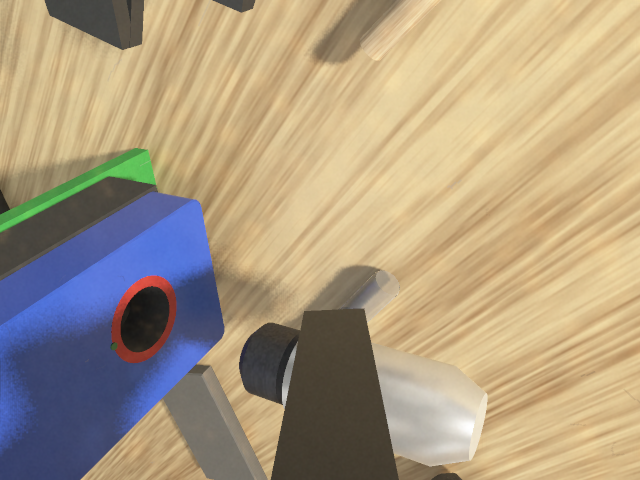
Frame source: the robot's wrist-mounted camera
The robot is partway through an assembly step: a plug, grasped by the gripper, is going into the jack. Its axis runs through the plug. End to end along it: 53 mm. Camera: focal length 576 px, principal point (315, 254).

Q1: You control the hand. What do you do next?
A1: It's lined up and straight, so push it straight in.
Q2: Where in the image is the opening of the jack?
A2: (146, 319)
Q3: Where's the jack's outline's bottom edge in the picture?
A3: (133, 351)
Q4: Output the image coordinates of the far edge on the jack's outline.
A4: (166, 325)
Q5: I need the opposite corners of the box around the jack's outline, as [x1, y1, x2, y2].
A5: [120, 286, 169, 352]
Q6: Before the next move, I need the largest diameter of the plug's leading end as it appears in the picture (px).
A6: 51 px
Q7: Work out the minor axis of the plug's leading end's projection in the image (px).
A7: 25 px
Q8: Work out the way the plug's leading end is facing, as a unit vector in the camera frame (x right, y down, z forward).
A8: [-0.88, -0.19, 0.44]
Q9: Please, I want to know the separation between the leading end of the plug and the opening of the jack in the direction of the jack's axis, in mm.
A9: 34 mm
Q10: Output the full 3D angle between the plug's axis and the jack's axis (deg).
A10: 0°
